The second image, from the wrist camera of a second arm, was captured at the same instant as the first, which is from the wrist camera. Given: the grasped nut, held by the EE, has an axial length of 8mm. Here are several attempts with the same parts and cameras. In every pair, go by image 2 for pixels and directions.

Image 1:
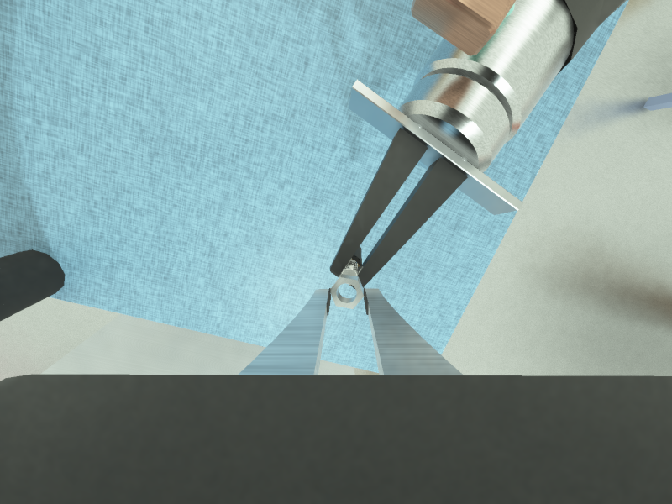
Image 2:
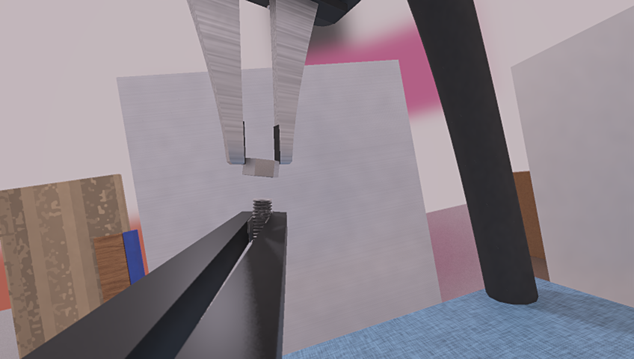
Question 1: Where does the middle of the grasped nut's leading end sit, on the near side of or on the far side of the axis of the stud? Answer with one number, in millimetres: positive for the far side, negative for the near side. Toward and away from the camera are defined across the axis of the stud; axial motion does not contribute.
4.1

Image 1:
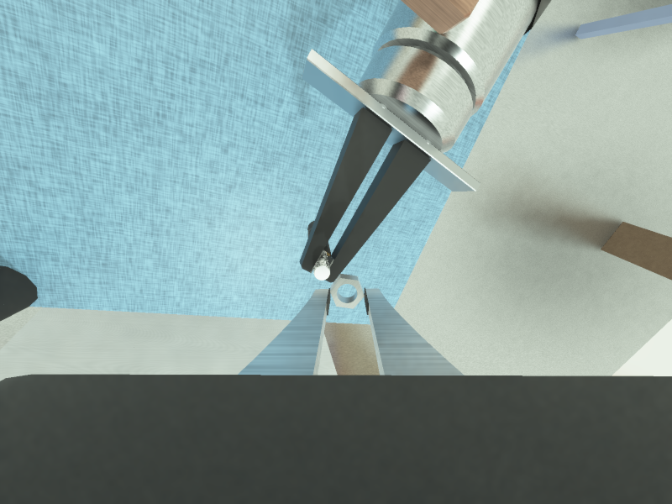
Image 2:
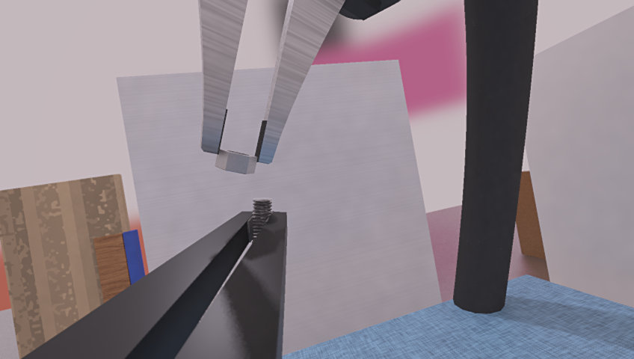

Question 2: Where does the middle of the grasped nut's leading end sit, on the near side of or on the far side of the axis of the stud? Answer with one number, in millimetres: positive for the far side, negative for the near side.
-0.2

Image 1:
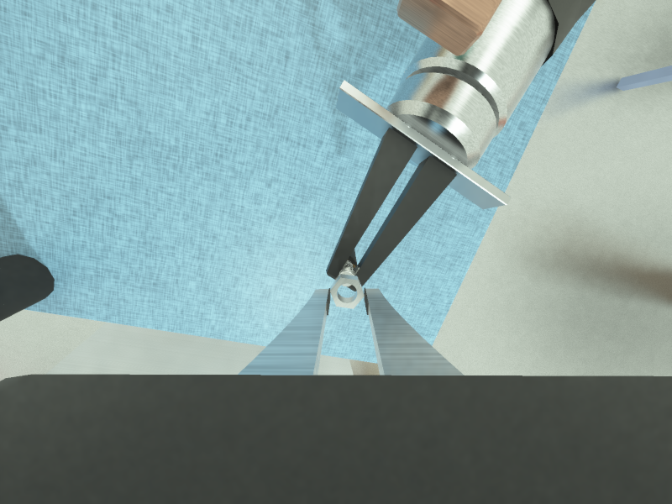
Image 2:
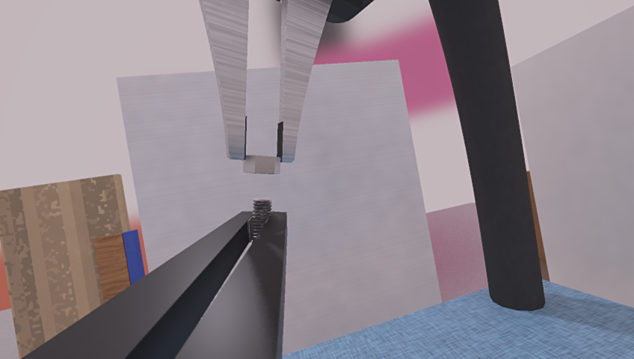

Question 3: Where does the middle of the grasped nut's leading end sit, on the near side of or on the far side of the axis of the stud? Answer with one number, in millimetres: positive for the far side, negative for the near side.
1.4

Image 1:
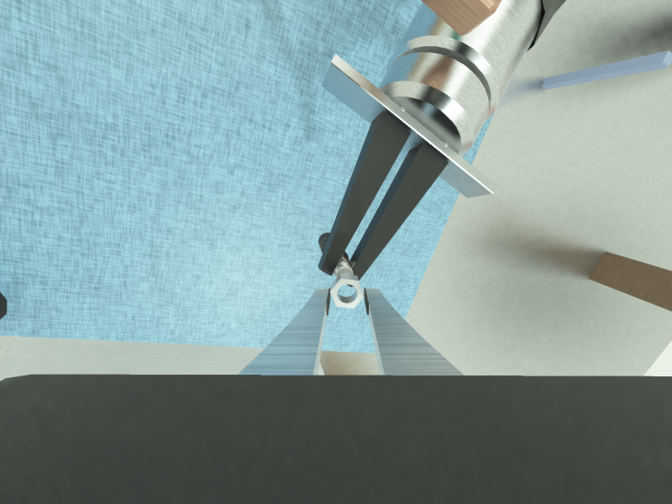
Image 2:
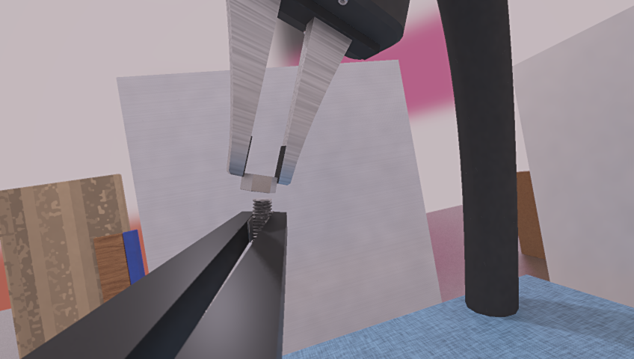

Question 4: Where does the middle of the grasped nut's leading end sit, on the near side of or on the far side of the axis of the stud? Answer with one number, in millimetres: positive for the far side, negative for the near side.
6.2

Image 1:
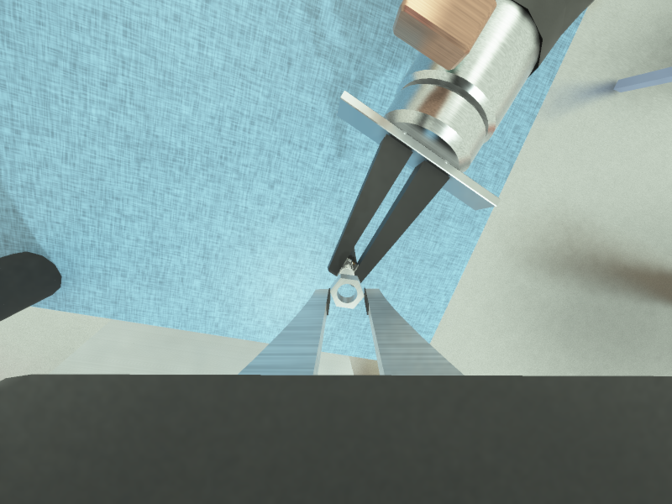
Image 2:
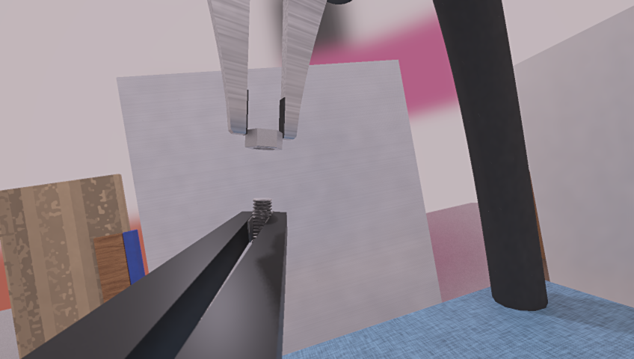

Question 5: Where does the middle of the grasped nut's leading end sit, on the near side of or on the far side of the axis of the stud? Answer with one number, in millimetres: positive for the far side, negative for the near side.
0.0

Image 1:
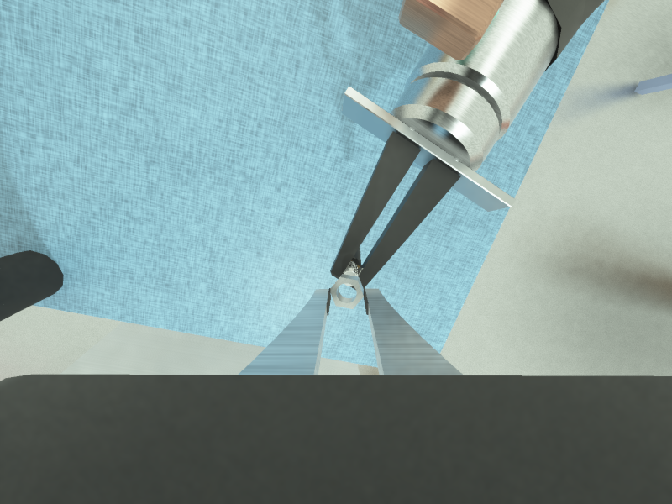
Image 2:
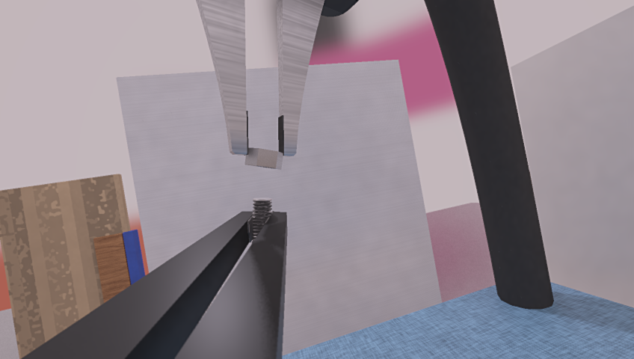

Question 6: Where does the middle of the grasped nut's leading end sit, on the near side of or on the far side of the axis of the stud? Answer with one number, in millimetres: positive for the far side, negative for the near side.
1.4
